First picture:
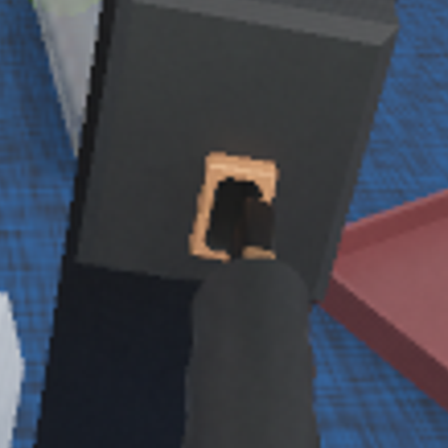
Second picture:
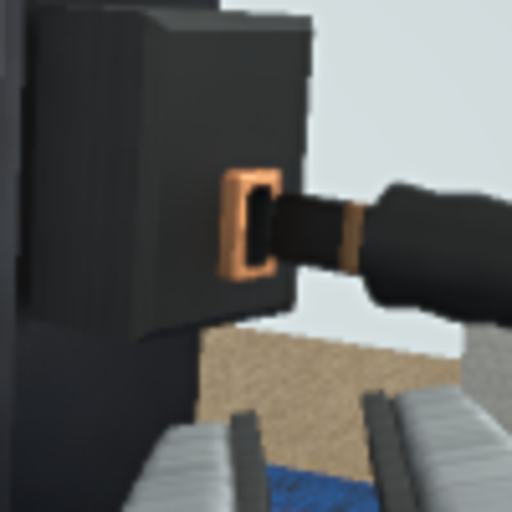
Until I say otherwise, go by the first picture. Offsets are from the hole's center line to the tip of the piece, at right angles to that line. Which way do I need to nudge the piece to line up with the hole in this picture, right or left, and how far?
Left, 2 mm
